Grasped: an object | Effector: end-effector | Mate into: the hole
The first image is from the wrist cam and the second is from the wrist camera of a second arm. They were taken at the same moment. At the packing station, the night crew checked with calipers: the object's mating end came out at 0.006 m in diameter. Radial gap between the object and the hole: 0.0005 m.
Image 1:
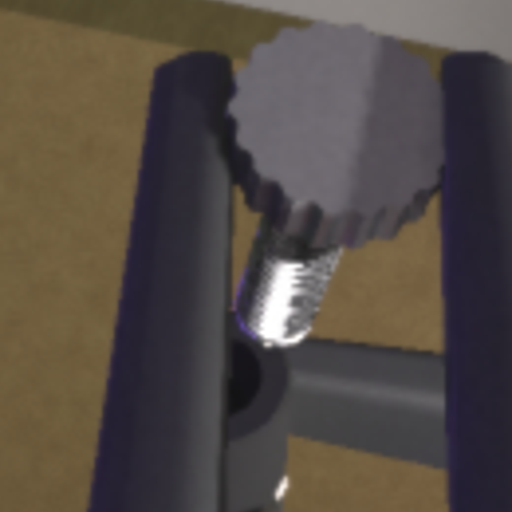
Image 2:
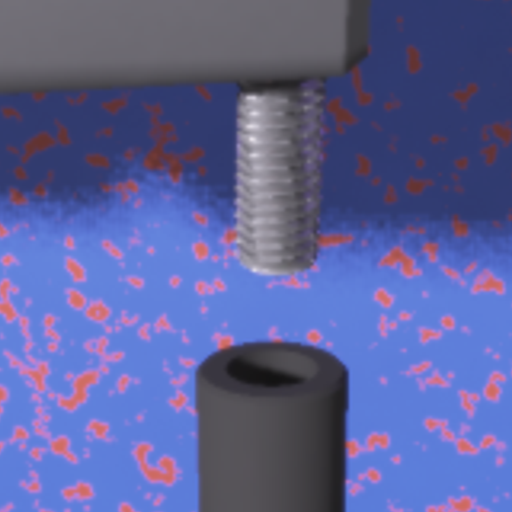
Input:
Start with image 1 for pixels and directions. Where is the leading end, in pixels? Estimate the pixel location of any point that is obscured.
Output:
(273, 310)
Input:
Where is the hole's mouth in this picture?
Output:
(215, 375)
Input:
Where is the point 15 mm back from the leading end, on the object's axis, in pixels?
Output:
(312, 203)
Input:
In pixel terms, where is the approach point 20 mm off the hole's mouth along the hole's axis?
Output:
(215, 249)
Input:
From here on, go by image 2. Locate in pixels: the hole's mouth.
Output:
(271, 368)
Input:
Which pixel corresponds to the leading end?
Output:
(276, 257)
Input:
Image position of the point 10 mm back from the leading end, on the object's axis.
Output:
(280, 122)
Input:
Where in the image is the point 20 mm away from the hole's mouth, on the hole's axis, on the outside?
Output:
(271, 101)
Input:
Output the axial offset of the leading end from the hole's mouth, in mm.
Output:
10
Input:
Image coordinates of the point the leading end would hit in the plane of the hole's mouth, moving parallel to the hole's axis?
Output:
(276, 390)
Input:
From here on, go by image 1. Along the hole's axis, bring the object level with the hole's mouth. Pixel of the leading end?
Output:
(270, 371)
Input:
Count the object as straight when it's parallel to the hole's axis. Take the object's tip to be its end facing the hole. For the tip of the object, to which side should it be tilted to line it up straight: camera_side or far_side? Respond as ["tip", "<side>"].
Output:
["tip", "far_side"]
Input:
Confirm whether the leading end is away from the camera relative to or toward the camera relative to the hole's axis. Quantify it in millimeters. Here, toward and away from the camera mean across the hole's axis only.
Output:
0 mm
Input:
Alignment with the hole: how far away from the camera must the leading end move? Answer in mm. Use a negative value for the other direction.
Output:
0
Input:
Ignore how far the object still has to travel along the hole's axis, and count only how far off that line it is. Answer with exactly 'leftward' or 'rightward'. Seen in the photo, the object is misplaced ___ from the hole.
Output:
rightward
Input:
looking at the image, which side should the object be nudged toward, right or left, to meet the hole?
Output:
left
